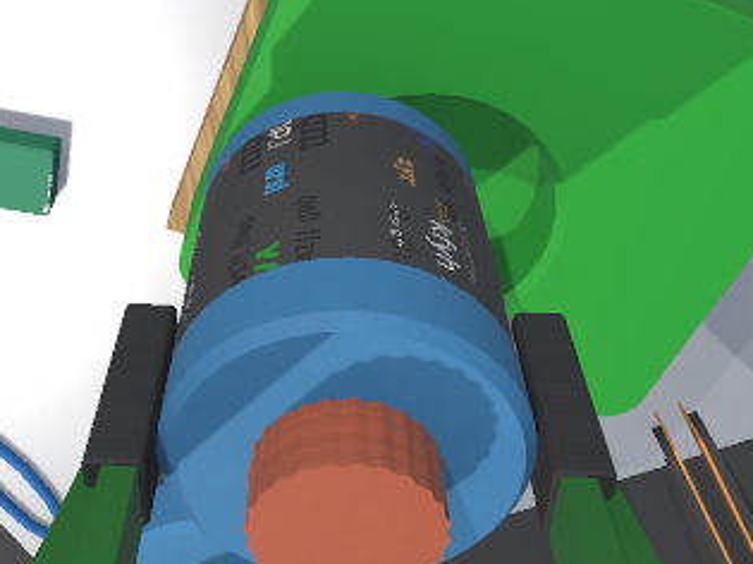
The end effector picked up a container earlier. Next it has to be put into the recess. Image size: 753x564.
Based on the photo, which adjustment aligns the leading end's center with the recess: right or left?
right

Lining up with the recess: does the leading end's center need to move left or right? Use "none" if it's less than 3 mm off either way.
right
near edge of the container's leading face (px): (327, 96)

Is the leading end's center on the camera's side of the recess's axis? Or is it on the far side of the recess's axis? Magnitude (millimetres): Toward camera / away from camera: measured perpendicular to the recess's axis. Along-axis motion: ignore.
camera's side, 6.8 mm
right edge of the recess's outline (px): (558, 211)
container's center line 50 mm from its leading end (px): (343, 368)

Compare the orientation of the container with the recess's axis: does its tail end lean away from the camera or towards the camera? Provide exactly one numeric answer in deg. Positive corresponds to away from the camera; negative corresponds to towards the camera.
1
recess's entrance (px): (420, 223)

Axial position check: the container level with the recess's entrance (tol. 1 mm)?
yes
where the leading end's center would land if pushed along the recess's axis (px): (340, 204)
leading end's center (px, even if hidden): (340, 206)
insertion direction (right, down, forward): [0.02, -0.49, 0.87]
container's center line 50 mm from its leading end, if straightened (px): (344, 365)
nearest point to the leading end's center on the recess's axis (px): (421, 225)
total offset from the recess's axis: 18.6 mm
